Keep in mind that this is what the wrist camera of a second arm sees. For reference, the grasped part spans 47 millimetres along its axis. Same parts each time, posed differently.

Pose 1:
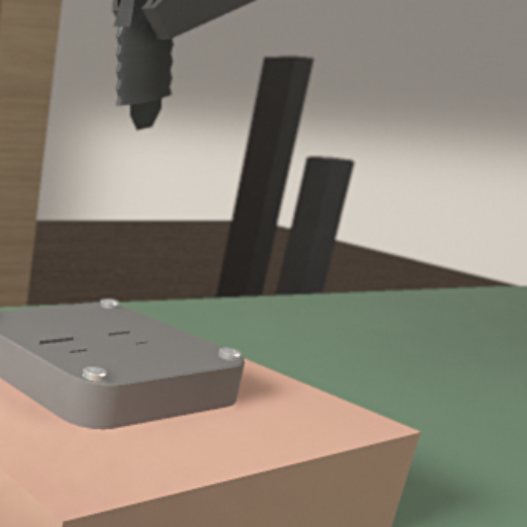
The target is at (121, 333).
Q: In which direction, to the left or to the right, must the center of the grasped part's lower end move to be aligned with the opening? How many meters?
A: 0.0027 m right
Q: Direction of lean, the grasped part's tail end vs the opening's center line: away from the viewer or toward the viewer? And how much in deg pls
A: 10° toward
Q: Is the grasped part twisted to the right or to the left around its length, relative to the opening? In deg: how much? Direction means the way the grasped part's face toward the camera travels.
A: 0°
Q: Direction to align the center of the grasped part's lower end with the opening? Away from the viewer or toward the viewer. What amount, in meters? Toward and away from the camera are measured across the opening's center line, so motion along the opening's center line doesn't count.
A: 0.0027 m away
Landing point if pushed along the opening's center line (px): (111, 334)
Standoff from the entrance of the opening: 0.0583 m

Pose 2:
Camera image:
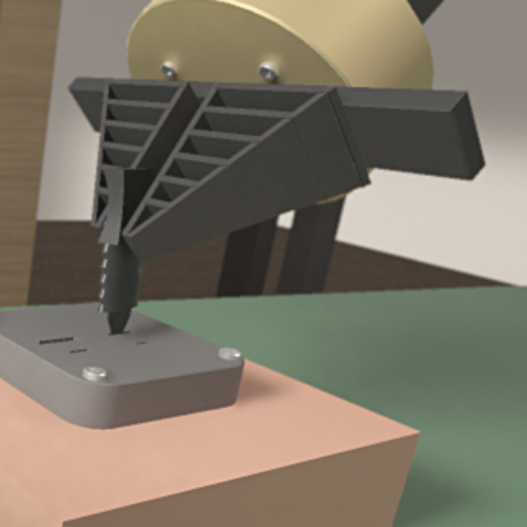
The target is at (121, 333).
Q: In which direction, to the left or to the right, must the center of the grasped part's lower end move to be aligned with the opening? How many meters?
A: 0.0014 m right
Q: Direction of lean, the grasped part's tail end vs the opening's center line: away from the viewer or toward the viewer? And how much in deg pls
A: 3° away
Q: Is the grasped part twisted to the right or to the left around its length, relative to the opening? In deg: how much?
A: 14° right
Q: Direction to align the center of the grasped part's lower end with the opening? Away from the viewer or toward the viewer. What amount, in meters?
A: 0.0055 m away
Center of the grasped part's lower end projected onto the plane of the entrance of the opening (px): (115, 337)
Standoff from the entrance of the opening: 0.0013 m

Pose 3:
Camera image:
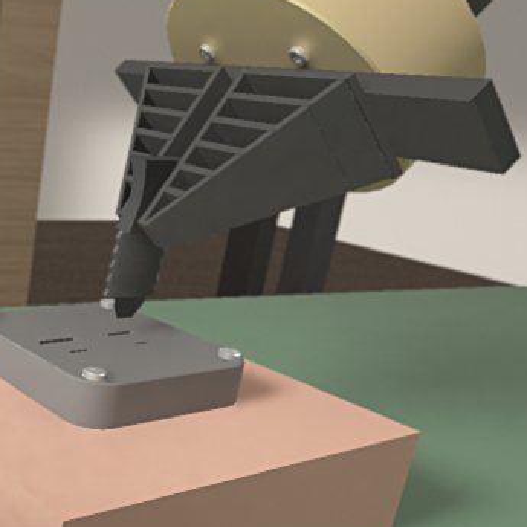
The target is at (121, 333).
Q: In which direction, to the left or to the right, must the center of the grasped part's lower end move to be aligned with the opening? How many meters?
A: 0.0001 m right
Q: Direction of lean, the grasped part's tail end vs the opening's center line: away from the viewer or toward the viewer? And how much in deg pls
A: 4° toward
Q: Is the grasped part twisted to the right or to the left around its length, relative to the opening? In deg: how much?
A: 3° left
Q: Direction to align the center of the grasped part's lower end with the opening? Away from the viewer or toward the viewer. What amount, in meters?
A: 0.0001 m away
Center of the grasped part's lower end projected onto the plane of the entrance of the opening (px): (121, 333)
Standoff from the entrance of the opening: 0.0048 m
